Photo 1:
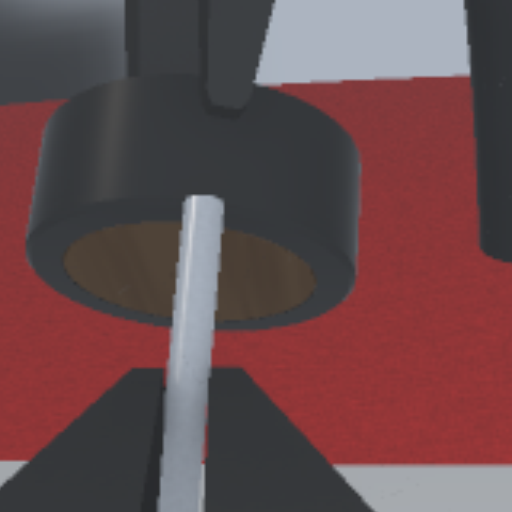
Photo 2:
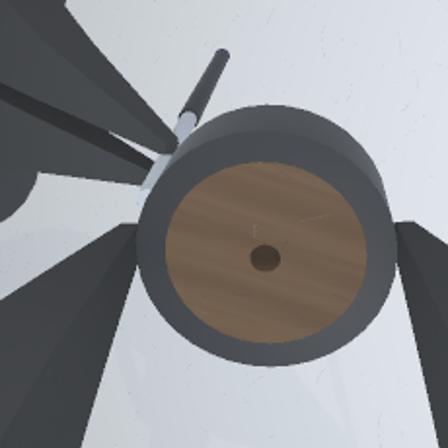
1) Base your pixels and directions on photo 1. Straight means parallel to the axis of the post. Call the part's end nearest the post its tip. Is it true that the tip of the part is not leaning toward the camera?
Yes
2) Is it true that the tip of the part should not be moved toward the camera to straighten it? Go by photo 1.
No
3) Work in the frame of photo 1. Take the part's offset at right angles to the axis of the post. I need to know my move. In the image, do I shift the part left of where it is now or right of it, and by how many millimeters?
Right of it, 1 mm
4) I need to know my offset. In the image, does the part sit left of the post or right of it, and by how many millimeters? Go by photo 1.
Left of it, 1 mm
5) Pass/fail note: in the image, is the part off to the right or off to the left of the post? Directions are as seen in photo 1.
Off to the left
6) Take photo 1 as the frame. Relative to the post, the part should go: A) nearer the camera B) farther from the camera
A
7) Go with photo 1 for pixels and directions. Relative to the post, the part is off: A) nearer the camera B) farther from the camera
B
